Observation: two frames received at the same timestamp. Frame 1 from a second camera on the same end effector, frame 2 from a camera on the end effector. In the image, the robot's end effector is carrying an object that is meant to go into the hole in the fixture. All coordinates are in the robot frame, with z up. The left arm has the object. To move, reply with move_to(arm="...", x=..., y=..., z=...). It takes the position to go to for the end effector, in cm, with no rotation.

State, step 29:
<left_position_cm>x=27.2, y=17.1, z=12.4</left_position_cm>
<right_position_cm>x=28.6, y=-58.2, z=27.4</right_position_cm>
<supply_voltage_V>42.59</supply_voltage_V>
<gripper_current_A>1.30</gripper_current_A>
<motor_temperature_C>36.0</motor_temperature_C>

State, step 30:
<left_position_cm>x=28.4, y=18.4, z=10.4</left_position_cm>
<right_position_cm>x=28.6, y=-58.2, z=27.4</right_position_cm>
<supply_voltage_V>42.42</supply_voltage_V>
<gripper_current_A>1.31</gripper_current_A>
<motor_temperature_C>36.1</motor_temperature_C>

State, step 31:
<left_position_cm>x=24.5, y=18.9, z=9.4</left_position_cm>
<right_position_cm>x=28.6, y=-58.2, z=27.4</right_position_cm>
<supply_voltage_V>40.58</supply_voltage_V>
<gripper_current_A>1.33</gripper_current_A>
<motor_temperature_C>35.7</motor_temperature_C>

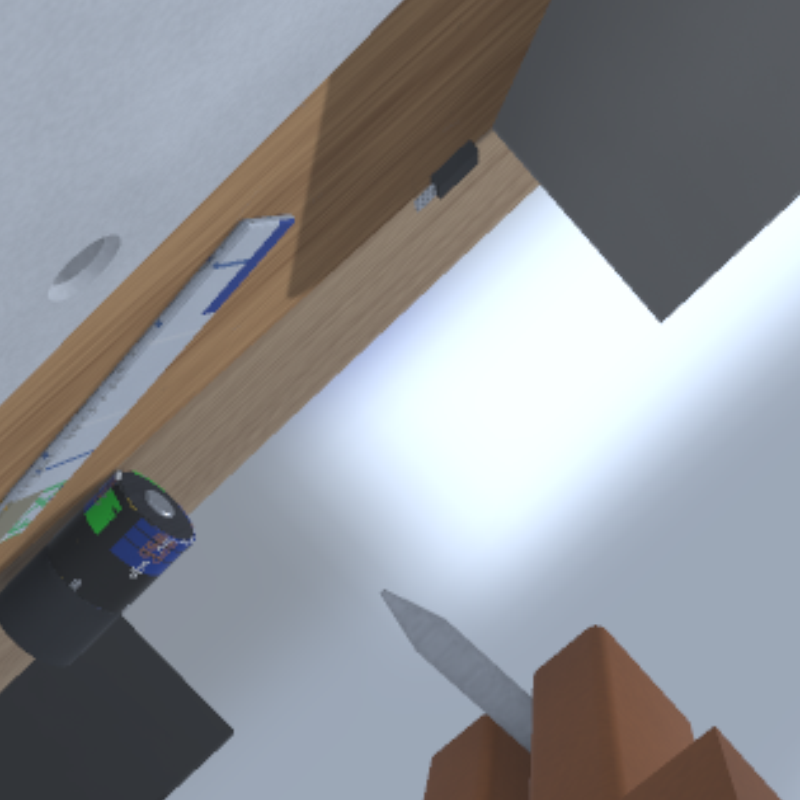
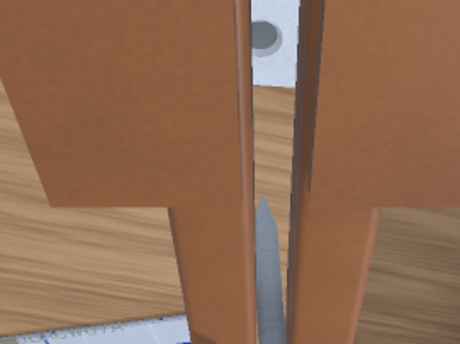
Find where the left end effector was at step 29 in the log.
x=27.2, y=17.1, z=12.4
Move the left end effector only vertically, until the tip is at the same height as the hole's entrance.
move_to(arm="left", x=24.5, y=18.9, z=5.2)
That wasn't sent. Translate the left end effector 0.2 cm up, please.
move_to(arm="left", x=24.5, y=18.9, z=9.6)
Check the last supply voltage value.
40.58 V
